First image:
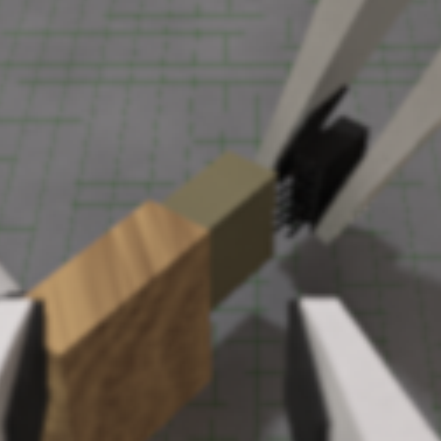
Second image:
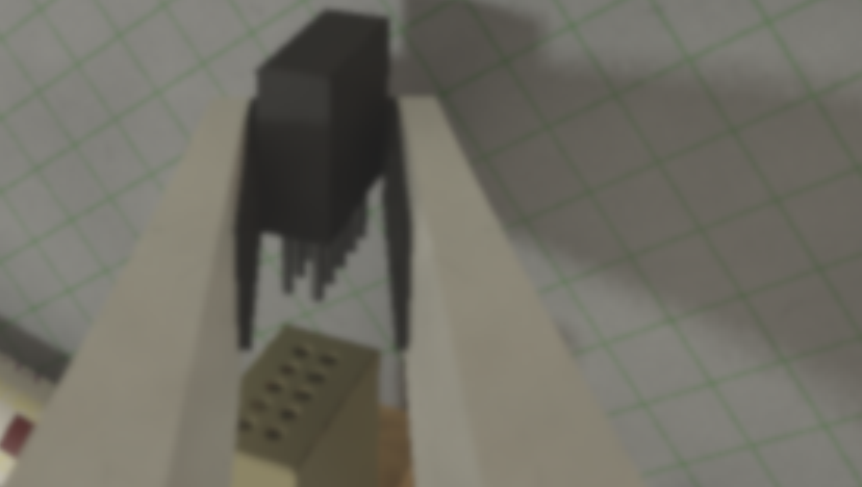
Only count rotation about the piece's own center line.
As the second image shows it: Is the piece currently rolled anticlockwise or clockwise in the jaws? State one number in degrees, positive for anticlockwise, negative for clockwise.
-22

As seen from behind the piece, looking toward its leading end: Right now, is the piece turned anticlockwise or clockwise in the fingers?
Clockwise

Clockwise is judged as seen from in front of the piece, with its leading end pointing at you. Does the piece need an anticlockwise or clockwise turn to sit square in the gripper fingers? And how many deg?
22° clockwise

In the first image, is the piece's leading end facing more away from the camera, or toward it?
Toward
